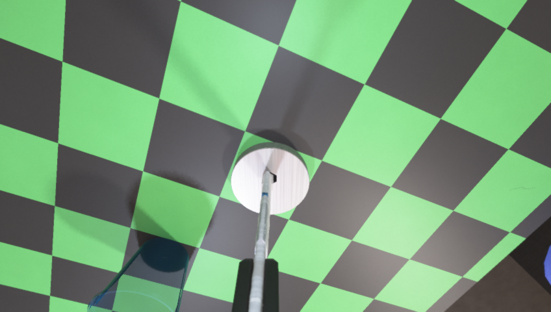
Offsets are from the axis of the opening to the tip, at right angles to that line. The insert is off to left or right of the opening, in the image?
Left
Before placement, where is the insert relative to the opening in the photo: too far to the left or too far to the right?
It's too far to the left.
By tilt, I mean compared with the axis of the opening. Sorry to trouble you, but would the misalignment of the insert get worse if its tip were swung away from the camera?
Yes
